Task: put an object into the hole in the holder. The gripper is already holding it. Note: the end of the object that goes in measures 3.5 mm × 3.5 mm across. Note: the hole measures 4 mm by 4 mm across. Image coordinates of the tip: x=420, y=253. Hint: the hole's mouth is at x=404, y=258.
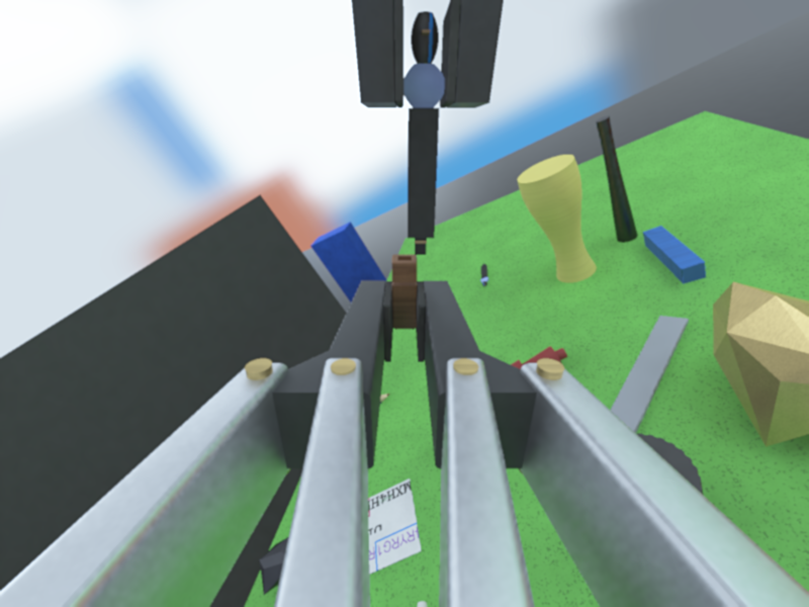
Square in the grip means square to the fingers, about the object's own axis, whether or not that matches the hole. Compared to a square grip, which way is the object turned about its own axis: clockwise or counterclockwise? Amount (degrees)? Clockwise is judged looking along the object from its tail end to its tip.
Hard to tell from this view: somewhere between 9.0 degrees clockwise and 33.0 degrees counterclockwise. I'd look again from closer, or from another side.
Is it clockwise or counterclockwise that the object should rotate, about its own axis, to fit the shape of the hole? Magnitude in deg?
Hard to tell from this view: somewhere between 15.0 degrees clockwise and 27.0 degrees counterclockwise. A closer look or another angle would help.
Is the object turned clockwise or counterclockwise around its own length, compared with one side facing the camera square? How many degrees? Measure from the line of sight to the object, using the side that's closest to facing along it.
Hard to tell from this view: somewhere between 27.0 degrees clockwise and 15.0 degrees counterclockwise. A closer look or another angle would help.
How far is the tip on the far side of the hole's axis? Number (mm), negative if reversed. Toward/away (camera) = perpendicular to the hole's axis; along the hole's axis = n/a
0.5
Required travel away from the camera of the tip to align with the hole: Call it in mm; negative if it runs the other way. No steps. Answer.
-0.5
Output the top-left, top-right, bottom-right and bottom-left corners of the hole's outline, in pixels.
x=398, y=256, x=410, y=256, x=411, y=260, x=397, y=260
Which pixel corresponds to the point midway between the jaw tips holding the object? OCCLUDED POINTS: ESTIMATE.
x=423, y=105
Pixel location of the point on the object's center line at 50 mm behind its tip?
x=424, y=55
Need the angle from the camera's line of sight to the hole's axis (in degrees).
71.1 degrees
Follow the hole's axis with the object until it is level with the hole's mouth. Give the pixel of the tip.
x=420, y=257
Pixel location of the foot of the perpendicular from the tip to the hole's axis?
x=404, y=253
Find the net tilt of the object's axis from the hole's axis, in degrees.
0.0 degrees
